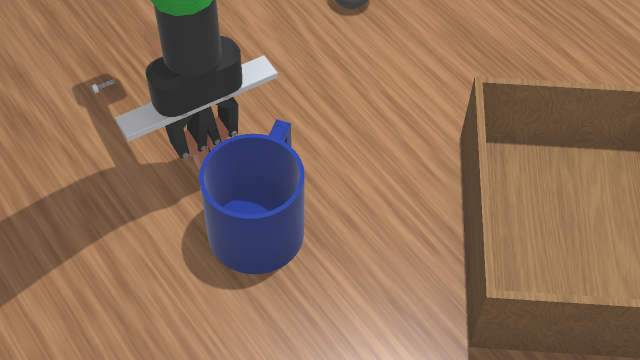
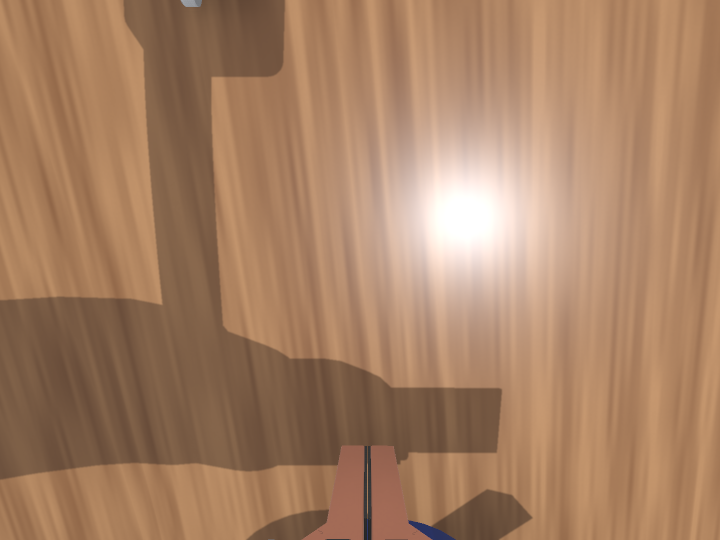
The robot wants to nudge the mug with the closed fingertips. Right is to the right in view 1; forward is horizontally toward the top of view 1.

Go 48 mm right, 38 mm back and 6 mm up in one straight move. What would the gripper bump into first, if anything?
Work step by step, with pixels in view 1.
Path of the gripper's tip: [208, 165] to [265, 201]
Height above the table: 14 mm to 19 mm
After 21 mm, a finger hits the mug at [237, 155].
Answer: The mug
